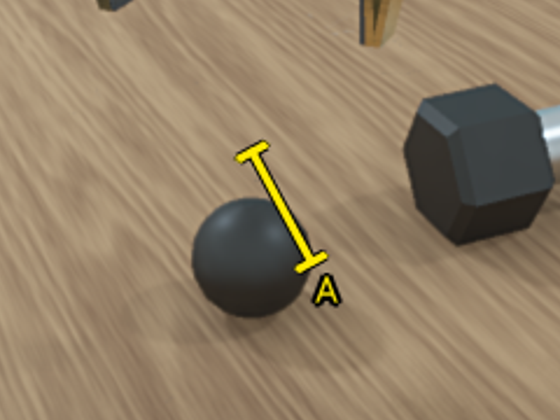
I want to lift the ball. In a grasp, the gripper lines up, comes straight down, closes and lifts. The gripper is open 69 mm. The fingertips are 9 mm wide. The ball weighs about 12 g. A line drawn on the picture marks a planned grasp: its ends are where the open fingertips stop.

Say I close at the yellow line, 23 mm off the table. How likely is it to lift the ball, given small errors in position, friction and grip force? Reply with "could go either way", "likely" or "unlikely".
unlikely
